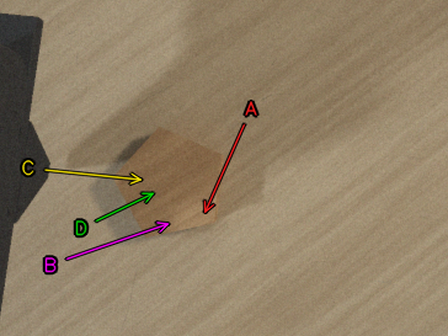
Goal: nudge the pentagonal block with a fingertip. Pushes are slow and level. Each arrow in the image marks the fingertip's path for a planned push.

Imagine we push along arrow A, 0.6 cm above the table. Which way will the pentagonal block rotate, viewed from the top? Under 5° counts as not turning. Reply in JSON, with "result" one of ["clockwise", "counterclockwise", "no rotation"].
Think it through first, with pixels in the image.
The push goes from (244, 124) to (205, 211).
In the image, it goes mostly down.
The center of mass is at (173, 183).
The push's line passes right of the center of mass.
Pushing down, right of the center of mass, turns it clockwise.
Answer: {"result": "clockwise"}
